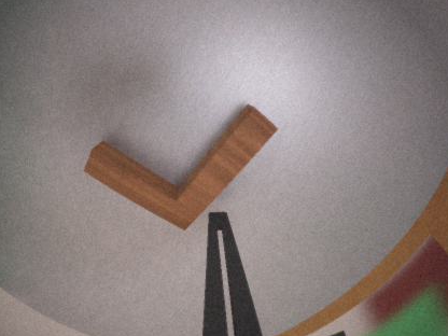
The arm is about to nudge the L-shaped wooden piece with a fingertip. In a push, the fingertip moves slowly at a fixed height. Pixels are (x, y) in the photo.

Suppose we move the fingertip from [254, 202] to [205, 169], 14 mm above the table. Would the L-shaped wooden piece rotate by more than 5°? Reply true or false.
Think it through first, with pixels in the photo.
In the photo, it goes mostly left.
The center of mass is at [179, 175].
The push's line passes above the center of mass.
Pushing left, above the center of mass, turns it counterclockwise.
Answer: true
